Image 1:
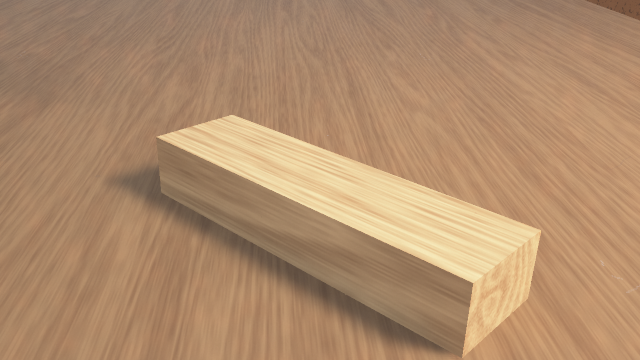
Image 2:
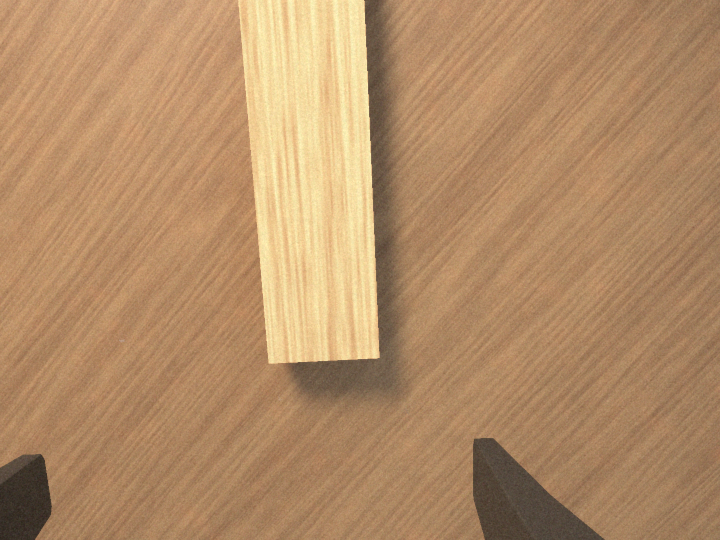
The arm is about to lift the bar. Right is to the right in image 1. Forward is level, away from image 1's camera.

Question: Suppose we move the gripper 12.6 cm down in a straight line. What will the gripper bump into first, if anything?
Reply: The table
